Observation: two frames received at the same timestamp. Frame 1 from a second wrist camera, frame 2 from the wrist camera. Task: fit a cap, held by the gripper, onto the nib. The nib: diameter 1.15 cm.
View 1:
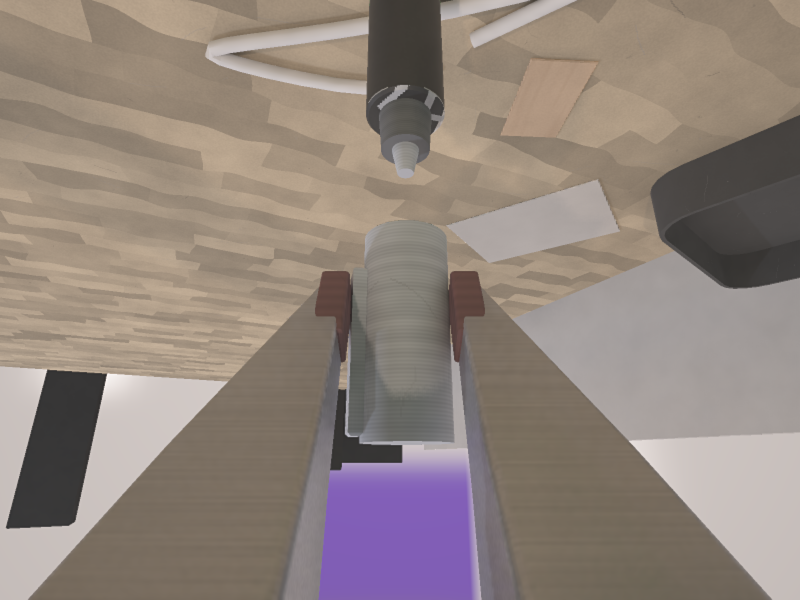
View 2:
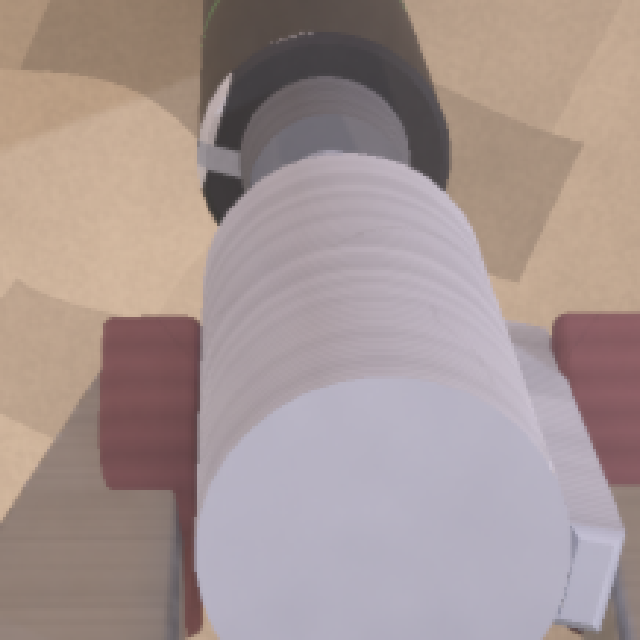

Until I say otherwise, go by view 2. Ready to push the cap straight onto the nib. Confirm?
Yes. It's lined up and straight, so guide it straight on.
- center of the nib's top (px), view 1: [405, 173]
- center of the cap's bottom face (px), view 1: [405, 239]
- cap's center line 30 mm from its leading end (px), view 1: [406, 394]
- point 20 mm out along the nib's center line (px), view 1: [405, 261]
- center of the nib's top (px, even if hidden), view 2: [332, 217]
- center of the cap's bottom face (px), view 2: [343, 289]
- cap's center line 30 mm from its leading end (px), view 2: [372, 484]
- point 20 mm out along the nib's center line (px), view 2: [347, 315]
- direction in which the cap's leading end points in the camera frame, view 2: [-0.01, -0.35, 0.94]
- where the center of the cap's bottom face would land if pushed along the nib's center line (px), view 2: [332, 217]
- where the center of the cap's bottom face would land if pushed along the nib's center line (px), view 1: [405, 173]
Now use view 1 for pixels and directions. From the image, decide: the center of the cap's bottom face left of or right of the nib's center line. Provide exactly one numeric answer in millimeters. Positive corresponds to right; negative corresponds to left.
0
